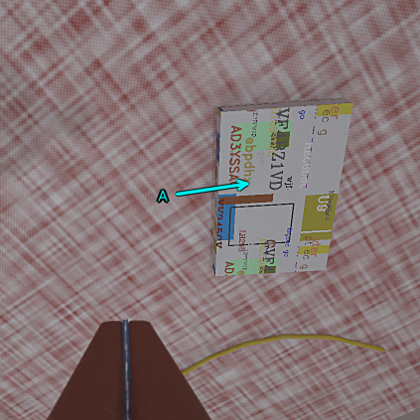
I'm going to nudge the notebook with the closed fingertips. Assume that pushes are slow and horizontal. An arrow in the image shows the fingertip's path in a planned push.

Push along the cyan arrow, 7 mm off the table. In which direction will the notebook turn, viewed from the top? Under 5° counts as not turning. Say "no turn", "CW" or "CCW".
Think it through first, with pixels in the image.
The push goes from (177, 194) to (246, 183).
In the image, it goes mostly right.
The center of mass is at (275, 194).
The push's line passes above the center of mass.
Pushing right, above the center of mass, turns it clockwise.
Answer: CW
